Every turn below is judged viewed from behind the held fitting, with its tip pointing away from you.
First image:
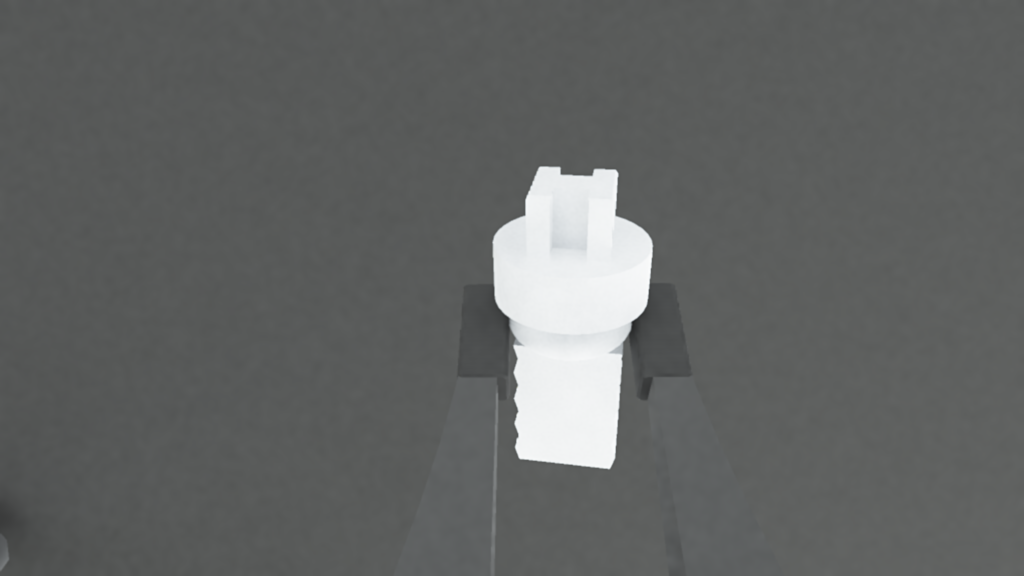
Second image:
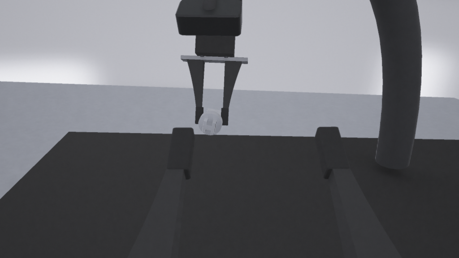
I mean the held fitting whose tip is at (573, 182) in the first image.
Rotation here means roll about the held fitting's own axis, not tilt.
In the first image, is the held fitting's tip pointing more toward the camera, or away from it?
toward
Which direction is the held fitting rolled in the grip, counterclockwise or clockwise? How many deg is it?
counterclockwise, 9 deg
